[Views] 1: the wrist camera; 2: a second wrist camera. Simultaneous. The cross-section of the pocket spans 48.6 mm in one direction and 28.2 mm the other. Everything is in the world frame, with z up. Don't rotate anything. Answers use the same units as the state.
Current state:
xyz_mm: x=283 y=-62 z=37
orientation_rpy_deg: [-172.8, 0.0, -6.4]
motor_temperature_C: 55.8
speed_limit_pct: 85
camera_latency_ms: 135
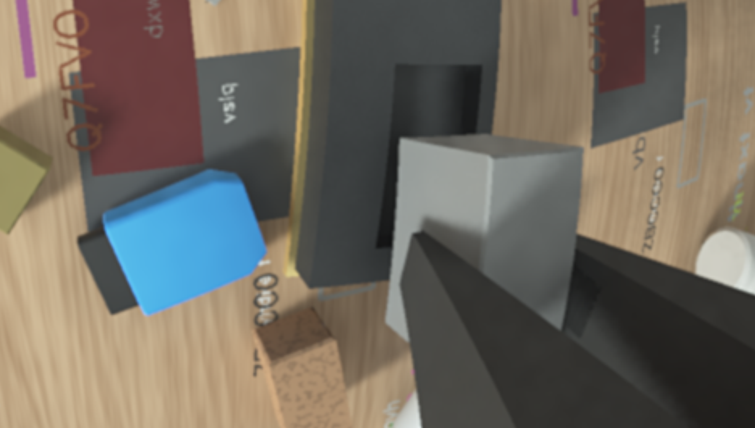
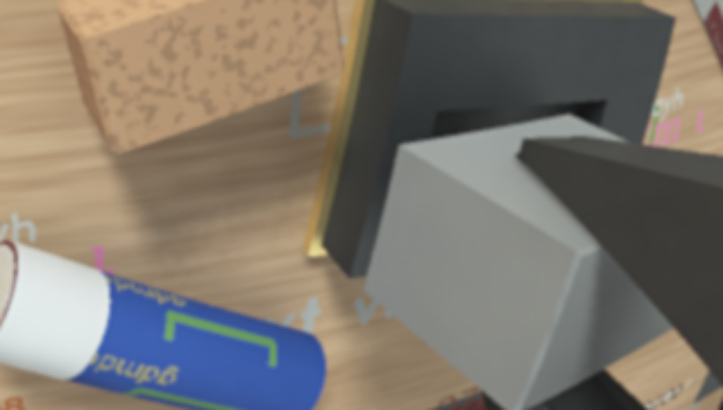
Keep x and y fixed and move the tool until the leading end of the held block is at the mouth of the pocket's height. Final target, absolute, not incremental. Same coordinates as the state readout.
x=283 y=-62 z=29
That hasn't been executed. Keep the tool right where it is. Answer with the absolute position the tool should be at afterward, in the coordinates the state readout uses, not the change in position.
x=283 y=-62 z=37
